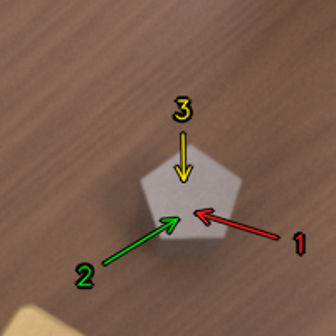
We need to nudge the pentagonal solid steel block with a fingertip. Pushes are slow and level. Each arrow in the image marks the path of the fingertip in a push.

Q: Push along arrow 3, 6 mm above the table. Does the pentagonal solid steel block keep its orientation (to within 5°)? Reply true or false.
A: true

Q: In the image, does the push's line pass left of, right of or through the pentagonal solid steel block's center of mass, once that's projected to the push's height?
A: Through it

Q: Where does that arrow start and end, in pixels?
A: From (183, 133) to (183, 180)
